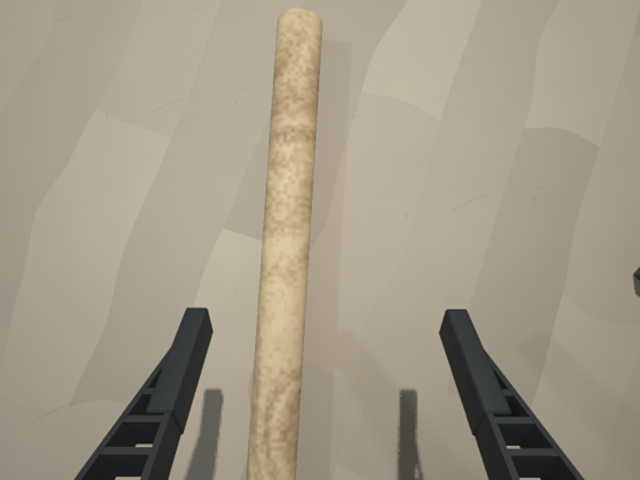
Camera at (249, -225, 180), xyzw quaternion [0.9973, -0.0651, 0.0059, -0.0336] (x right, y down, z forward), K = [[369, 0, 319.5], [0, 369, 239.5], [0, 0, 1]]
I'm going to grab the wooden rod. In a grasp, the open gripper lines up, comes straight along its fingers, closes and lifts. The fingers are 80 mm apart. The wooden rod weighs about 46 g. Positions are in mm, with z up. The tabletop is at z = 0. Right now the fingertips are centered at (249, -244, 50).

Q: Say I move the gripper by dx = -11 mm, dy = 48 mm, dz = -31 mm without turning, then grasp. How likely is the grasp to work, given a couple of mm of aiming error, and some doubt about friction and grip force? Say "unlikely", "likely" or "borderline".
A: borderline

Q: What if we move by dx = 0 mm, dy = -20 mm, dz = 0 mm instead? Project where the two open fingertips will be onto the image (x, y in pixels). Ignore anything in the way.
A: (217, 377) and (450, 378)

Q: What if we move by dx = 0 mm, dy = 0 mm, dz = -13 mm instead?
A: (220, 314) and (430, 315)

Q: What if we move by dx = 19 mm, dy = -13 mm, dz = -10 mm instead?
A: (273, 343) and (486, 344)

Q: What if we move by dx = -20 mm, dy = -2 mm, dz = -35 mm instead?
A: (188, 319) and (370, 320)

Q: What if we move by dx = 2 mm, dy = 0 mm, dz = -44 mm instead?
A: (241, 305) and (412, 306)

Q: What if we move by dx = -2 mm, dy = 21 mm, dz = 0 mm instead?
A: (199, 260) and (427, 262)
